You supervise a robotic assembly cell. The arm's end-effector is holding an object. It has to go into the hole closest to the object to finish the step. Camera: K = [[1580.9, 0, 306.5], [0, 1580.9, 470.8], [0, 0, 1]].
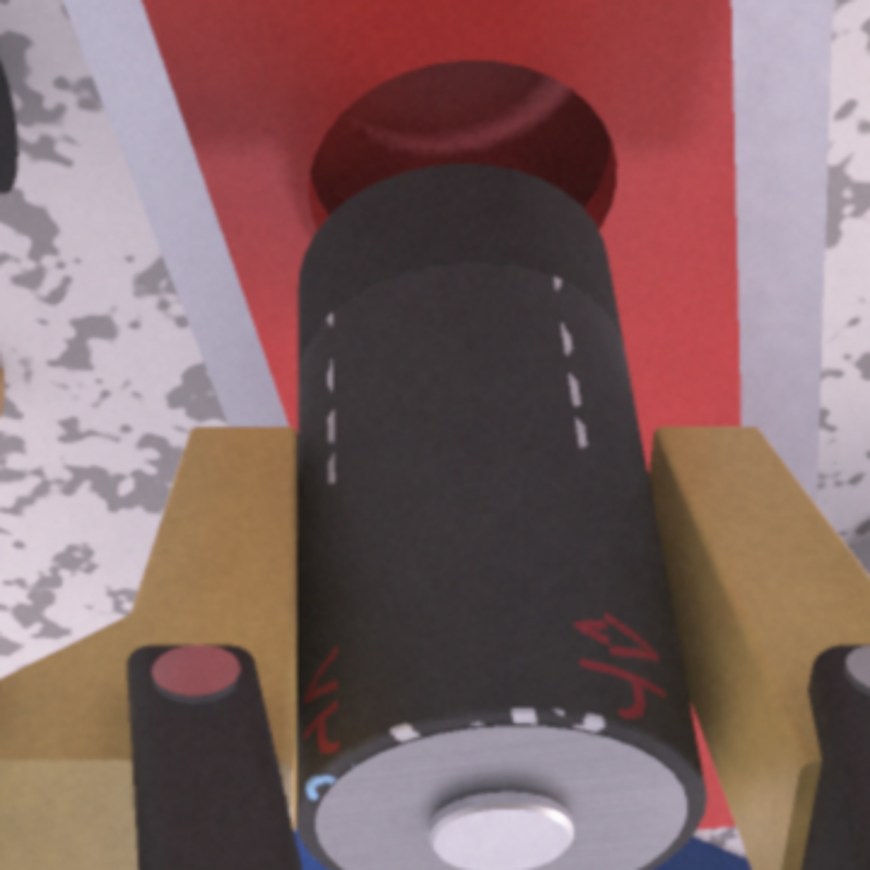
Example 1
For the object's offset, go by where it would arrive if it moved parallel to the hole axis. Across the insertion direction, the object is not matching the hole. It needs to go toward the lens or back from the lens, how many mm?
Toward the lens, 2.2 mm.
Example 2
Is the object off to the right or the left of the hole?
It's off to the left.
